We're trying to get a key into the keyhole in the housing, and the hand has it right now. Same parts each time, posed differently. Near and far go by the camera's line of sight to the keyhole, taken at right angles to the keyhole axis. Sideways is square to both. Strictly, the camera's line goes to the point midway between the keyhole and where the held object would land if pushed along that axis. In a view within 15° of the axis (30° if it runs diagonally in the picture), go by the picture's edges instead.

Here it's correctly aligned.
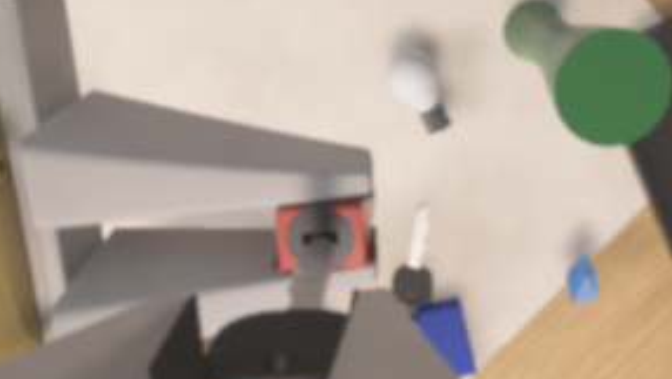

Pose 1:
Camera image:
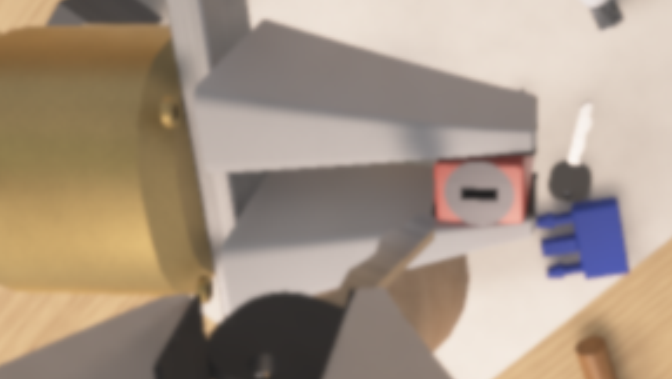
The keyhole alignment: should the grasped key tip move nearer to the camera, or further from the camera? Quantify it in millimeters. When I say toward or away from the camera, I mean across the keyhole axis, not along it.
nearer, 3.1 mm
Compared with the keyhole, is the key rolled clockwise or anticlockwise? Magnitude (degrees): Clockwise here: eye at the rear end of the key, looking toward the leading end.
clockwise, 9°

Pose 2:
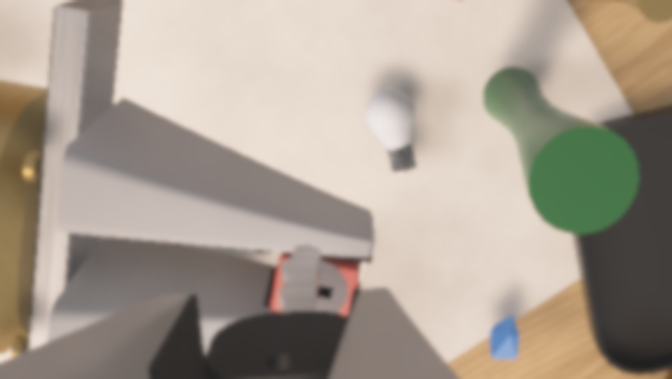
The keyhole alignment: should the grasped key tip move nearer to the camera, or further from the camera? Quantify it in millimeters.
further, 11.0 mm
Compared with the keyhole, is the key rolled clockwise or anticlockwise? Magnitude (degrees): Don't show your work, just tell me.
anticlockwise, 13°

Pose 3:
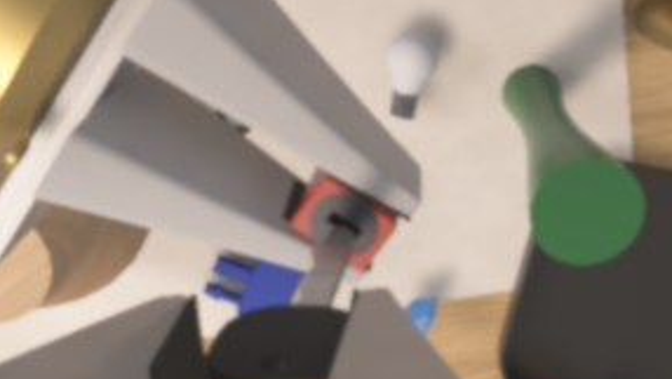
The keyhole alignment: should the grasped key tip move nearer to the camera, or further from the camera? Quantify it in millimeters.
nearer, 1.1 mm
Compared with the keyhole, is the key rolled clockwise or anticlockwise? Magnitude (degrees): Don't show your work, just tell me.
anticlockwise, 38°

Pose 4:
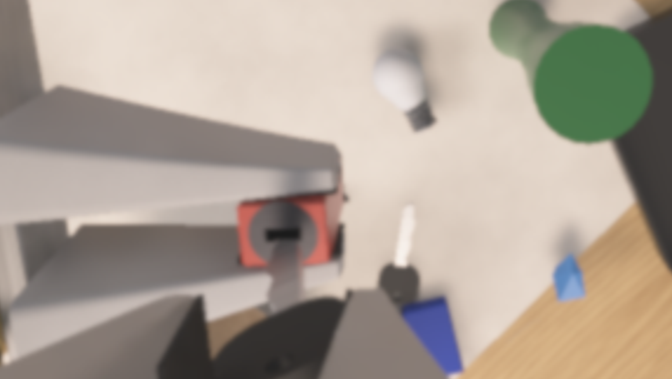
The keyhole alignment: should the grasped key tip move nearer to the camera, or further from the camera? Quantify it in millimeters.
nearer, 1.4 mm
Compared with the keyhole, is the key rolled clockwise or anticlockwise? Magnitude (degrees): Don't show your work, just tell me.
anticlockwise, 21°

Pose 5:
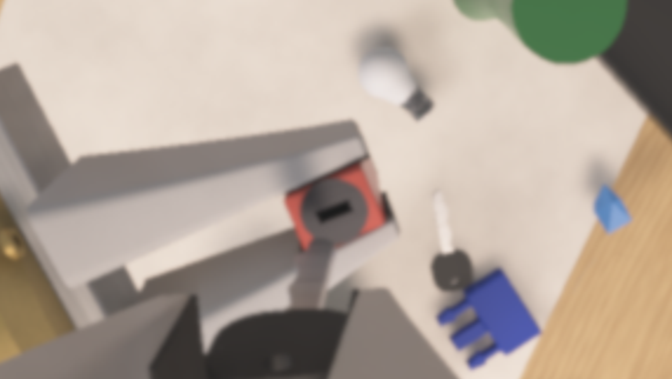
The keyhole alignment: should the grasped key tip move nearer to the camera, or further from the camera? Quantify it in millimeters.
nearer, 3.8 mm
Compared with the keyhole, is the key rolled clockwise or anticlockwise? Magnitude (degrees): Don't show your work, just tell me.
clockwise, 18°

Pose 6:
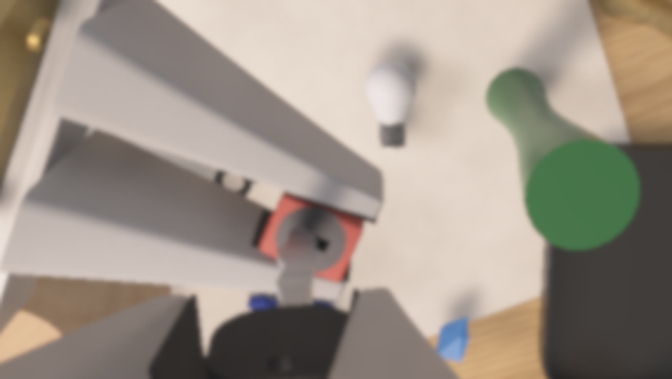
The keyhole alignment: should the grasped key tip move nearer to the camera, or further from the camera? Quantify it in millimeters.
further, 0.5 mm
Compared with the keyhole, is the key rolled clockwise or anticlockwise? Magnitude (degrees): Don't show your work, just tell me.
anticlockwise, 26°

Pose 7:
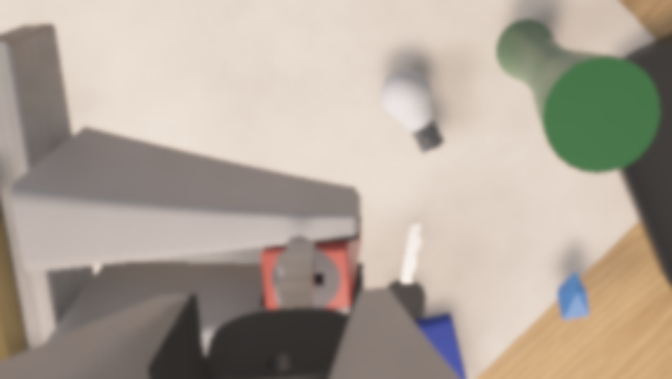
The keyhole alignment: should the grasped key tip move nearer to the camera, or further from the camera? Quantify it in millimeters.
further, 7.4 mm
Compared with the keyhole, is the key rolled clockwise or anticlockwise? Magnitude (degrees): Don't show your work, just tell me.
0°
